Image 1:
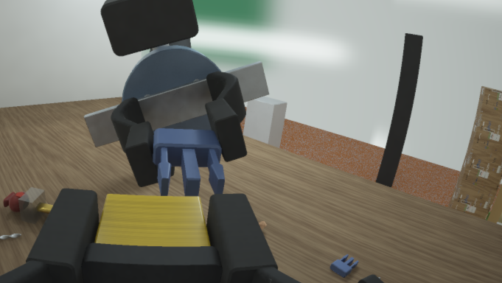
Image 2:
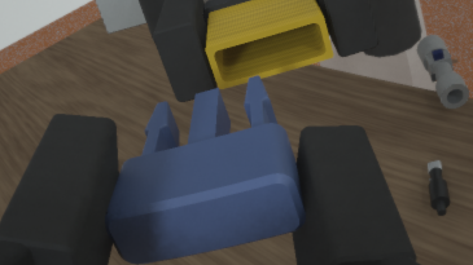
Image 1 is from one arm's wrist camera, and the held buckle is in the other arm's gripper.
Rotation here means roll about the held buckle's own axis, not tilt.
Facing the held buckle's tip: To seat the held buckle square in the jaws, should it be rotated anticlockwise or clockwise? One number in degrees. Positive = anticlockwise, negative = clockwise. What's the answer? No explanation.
20
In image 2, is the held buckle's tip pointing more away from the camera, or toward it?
away
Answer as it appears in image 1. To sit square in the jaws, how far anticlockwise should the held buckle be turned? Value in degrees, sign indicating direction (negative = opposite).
20
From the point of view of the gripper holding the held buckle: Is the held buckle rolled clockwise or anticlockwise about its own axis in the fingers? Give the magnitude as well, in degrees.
anticlockwise, 20°
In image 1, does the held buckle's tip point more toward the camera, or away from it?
toward
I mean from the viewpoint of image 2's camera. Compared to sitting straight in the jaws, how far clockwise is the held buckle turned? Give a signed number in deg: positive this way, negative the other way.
-20
